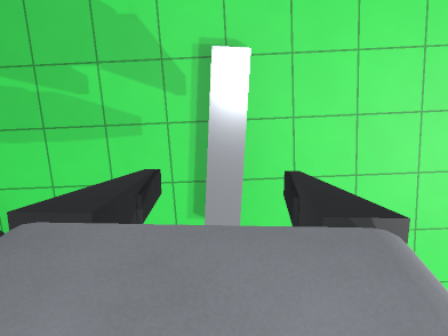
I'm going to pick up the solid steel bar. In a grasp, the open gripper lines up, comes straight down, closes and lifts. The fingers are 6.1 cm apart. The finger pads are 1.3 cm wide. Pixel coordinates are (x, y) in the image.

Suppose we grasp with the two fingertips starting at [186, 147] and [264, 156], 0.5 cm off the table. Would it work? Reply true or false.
true
